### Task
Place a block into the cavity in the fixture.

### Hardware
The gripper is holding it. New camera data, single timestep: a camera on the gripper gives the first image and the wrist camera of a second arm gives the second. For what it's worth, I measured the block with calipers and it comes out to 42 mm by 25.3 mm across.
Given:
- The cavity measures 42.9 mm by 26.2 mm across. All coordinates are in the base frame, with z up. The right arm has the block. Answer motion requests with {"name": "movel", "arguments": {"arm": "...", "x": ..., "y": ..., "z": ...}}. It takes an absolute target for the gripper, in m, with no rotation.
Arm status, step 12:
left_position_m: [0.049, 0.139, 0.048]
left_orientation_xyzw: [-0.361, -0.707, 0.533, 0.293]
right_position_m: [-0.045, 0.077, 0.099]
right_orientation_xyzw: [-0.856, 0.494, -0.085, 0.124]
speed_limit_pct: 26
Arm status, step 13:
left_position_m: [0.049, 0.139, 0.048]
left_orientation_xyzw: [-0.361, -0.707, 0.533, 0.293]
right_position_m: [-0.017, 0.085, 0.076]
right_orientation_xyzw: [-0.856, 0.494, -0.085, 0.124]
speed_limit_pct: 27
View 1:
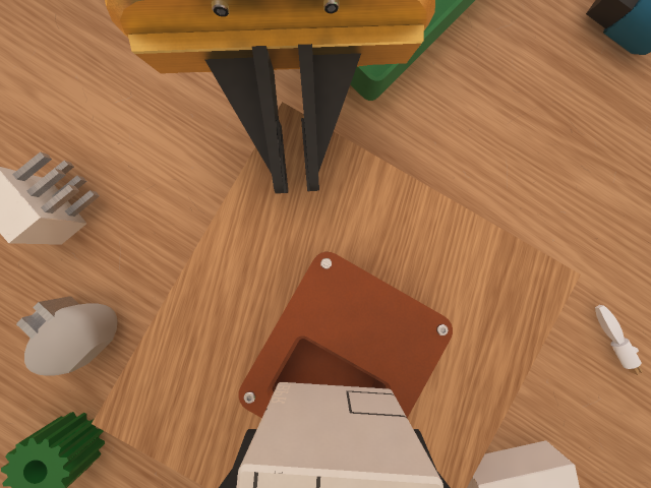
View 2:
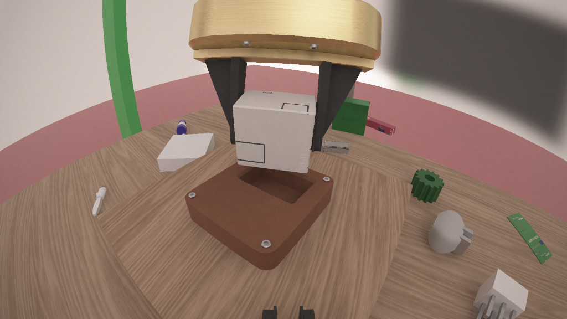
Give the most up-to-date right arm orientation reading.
[-0.856, 0.494, -0.085, 0.124]

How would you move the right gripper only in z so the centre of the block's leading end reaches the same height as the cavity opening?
{"name": "movel", "arguments": {"arm": "right", "x": -0.017, "y": 0.085, "z": 0.061}}

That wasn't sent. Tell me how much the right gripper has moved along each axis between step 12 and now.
[0.028, 0.008, -0.023]

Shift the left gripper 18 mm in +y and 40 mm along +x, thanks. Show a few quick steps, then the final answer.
Now at [0.049, 0.139, 0.048]
Move by [0.040, 0.018, 0.000]
x: 0.049 + 0.040 = 0.089
y: 0.139 + 0.018 = 0.157
z: 0.048 + 0.000 = 0.048
Answer: {"name": "movel", "arguments": {"arm": "left", "x": 0.089, "y": 0.157, "z": 0.048}}
